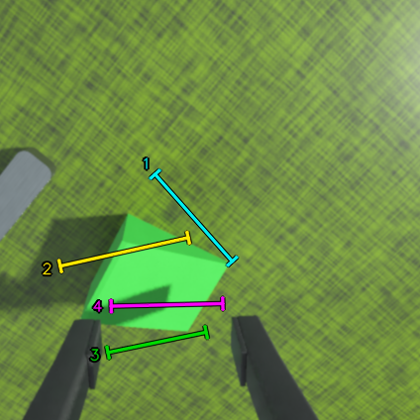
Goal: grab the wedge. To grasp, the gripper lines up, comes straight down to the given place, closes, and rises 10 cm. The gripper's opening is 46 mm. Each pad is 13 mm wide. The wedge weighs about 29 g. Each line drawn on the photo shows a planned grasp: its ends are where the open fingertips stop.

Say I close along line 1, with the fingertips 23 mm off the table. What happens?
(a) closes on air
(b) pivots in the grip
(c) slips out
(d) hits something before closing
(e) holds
a
